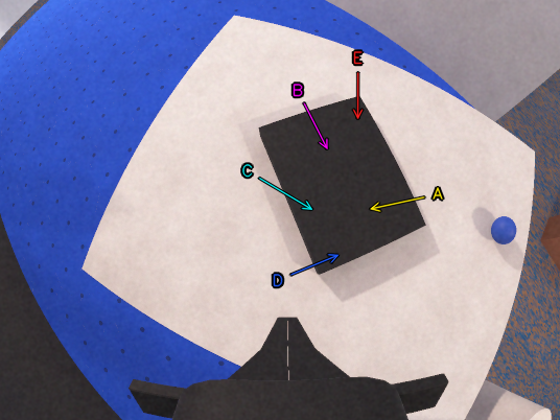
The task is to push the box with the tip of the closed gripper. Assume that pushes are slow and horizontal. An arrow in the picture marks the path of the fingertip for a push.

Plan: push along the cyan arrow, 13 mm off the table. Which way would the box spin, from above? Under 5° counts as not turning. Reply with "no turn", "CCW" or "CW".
CCW
